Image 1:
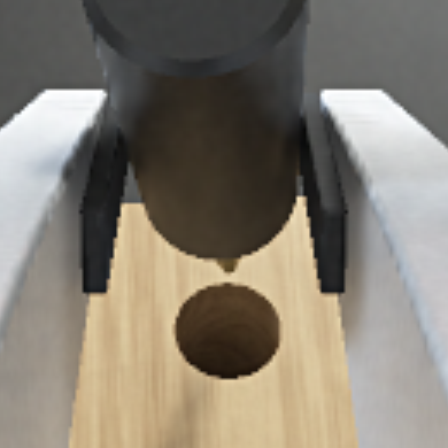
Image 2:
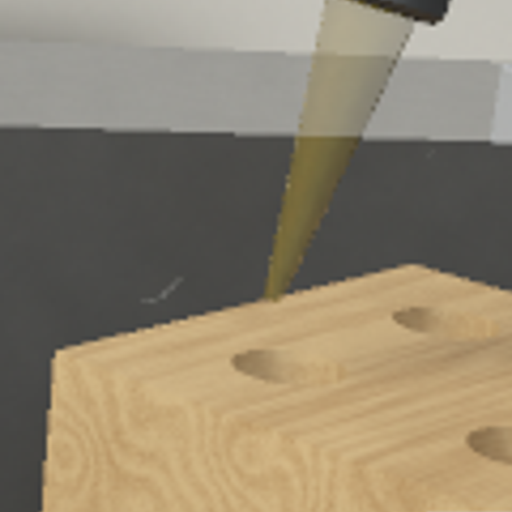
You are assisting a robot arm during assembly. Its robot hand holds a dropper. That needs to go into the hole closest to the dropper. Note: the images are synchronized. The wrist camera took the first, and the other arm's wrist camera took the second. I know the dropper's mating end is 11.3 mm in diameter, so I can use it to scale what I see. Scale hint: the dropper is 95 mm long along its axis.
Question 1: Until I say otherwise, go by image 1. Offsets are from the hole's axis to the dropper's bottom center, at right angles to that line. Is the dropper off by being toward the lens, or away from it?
Away from the lens, 5 mm.
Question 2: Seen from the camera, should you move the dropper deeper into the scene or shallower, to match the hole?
Shallower
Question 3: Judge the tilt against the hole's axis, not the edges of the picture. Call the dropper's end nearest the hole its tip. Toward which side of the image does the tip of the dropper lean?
Right
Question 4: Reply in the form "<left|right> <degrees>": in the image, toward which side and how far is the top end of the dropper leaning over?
left 2
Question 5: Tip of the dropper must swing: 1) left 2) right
1
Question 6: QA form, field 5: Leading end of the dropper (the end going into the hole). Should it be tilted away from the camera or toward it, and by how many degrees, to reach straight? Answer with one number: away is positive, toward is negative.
-15°
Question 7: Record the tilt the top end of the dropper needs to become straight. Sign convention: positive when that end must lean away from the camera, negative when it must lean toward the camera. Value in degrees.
15°
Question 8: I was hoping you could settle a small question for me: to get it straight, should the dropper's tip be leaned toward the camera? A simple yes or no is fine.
Yes
